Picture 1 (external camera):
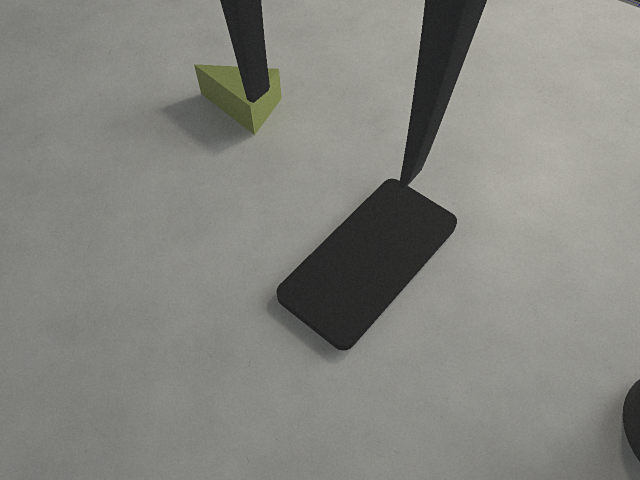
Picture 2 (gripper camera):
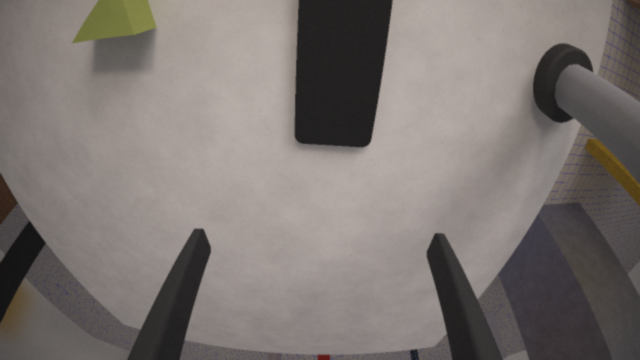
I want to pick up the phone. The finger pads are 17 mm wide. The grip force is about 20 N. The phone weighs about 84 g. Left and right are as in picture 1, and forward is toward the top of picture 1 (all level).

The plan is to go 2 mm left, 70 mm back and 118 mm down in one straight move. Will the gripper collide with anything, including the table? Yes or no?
No
